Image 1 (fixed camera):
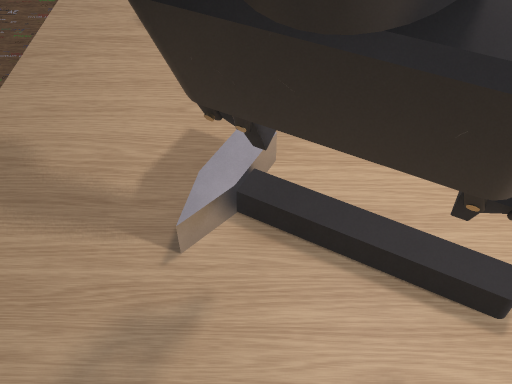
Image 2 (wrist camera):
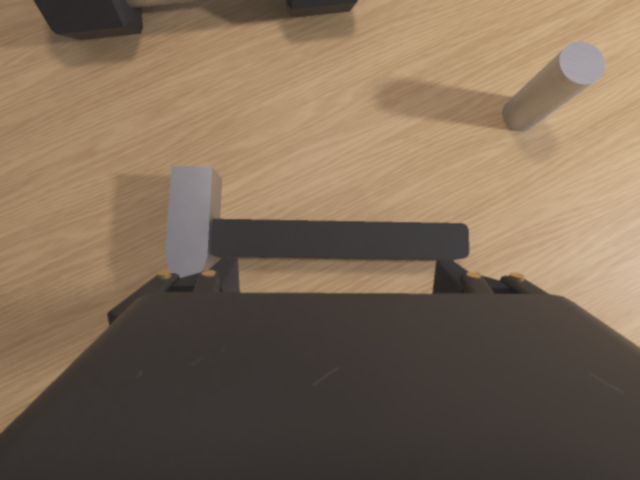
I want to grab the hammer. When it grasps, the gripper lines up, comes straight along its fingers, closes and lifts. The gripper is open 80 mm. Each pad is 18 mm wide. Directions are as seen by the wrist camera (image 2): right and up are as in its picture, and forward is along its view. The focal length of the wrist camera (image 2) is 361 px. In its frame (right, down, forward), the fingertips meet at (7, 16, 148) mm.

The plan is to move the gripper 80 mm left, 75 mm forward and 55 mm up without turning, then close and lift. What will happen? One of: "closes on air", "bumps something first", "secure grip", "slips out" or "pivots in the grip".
secure grip

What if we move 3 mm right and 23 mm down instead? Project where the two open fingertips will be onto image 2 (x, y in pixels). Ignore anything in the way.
(246, 336) and (440, 337)

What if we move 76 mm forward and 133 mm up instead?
(266, 51) and (395, 53)

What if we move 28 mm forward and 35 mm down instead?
(252, 344) and (415, 344)

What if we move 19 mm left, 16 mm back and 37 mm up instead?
(177, 182) and (395, 184)

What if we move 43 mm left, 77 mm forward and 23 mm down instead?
(197, 302) and (326, 303)

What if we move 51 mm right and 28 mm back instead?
(373, 288) and (611, 289)
